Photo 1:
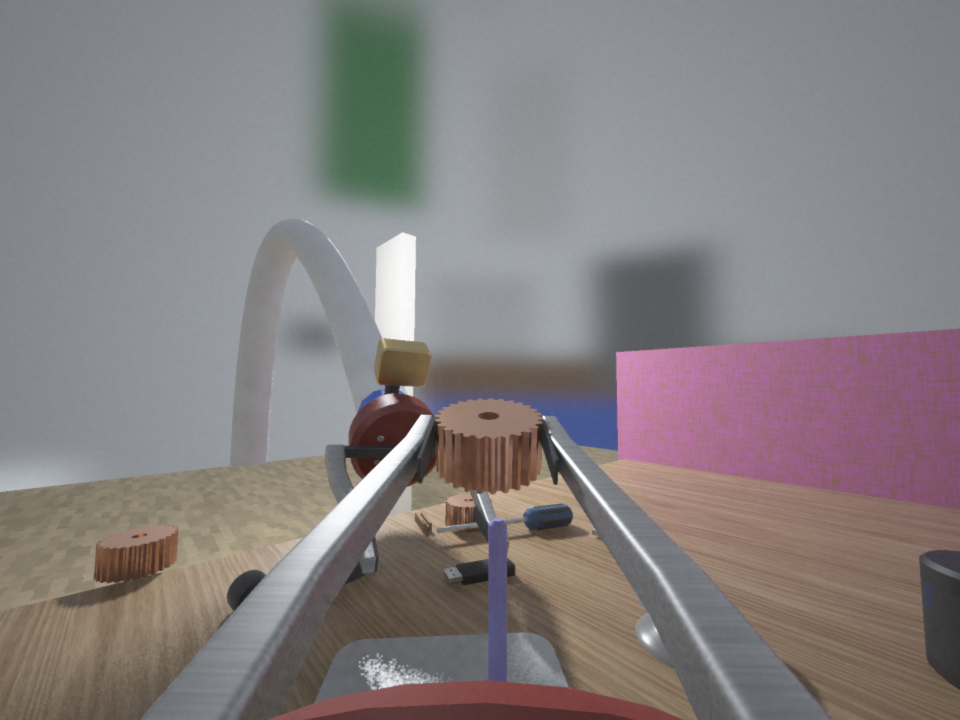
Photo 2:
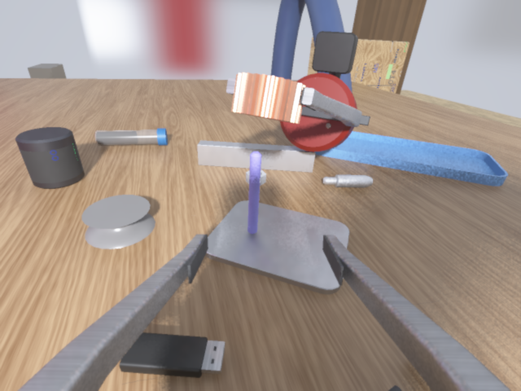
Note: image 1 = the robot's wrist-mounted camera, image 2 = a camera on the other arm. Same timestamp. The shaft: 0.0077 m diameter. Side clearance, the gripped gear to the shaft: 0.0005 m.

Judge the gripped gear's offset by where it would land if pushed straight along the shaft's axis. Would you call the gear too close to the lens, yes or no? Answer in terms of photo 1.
Yes
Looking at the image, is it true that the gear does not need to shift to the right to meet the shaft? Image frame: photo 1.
No
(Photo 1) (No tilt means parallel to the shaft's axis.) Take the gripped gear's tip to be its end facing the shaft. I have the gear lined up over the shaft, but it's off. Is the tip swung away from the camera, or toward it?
Away from the camera.
